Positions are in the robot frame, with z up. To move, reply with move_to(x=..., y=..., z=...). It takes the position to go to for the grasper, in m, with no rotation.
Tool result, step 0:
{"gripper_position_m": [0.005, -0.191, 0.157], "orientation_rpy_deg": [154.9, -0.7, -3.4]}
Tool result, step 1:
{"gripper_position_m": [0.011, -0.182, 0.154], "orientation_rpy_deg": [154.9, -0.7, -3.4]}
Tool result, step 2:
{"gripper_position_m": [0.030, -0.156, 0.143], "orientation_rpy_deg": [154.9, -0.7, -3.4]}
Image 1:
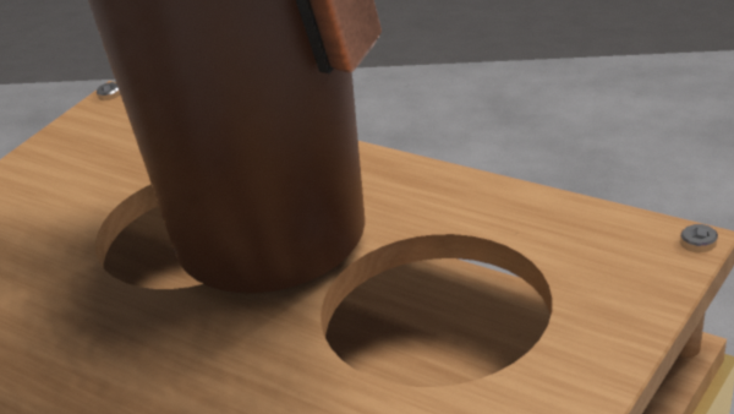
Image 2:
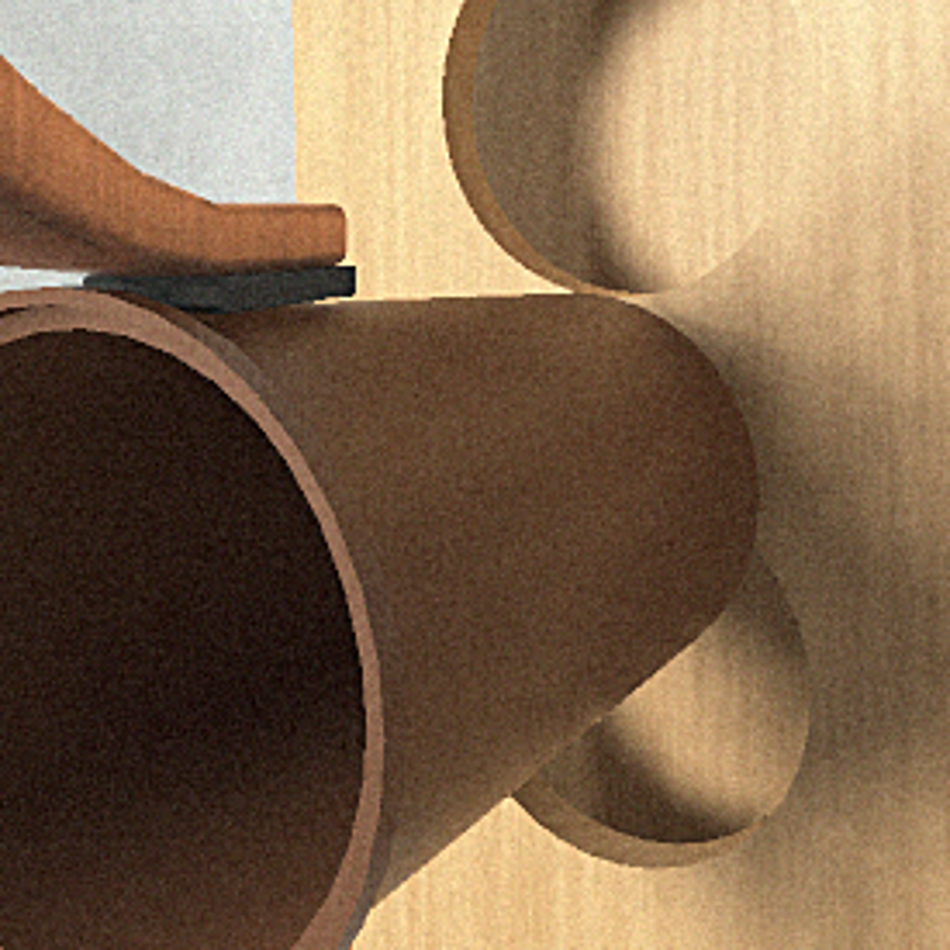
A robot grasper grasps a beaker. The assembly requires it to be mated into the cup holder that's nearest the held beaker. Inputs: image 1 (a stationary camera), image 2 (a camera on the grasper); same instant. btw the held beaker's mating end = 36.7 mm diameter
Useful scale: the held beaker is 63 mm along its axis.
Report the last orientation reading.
[154.9, -0.7, -3.4]
